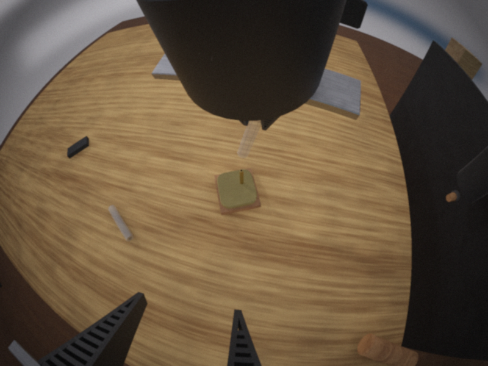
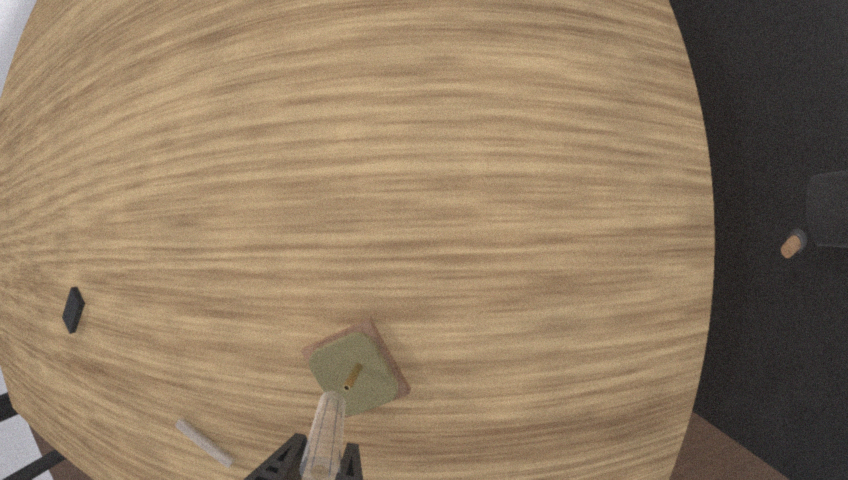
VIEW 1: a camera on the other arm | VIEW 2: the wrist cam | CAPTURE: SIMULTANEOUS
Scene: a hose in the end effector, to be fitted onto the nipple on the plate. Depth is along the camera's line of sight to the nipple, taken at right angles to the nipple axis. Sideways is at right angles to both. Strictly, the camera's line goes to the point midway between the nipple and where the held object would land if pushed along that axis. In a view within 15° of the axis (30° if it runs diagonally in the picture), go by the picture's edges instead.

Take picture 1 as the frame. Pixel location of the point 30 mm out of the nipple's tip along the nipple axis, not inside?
[240, 153]
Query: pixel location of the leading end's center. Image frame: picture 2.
[332, 402]
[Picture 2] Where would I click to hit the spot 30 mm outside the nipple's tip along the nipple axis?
[327, 421]
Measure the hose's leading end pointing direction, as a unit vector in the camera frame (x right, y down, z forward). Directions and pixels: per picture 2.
[-0.20, 0.13, 0.97]
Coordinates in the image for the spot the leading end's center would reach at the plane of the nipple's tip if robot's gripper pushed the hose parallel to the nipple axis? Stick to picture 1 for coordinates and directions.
[242, 166]
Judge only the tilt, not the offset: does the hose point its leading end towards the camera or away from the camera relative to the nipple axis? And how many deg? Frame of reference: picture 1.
5° towards
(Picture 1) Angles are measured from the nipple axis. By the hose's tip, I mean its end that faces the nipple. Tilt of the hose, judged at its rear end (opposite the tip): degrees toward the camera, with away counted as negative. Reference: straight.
-5°
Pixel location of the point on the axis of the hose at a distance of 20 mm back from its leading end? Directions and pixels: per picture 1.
[248, 139]
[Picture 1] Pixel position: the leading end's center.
[242, 154]
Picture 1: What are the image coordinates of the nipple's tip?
[241, 170]
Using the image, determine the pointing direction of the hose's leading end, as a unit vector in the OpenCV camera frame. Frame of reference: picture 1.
[-0.26, 0.53, 0.81]
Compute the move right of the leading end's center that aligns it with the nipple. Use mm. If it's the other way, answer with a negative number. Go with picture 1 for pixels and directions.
-2
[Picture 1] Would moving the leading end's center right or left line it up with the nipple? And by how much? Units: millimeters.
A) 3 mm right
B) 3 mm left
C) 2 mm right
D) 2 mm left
D
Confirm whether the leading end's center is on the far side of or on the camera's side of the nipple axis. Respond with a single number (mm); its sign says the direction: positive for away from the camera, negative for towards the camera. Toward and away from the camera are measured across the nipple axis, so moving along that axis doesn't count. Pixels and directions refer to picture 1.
4
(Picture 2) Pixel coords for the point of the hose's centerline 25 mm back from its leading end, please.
[327, 429]
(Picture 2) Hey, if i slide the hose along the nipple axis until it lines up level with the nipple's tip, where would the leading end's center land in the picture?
[346, 379]
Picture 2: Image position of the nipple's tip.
[346, 388]
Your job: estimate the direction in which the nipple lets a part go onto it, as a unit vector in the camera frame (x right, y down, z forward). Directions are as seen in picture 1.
[-0.01, 0.47, 0.88]
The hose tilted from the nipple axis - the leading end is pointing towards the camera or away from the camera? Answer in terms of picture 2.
Away
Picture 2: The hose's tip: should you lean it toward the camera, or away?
toward
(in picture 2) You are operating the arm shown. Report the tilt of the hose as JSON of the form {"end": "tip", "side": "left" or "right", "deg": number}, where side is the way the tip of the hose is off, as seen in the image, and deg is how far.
{"end": "tip", "side": "left", "deg": 7}
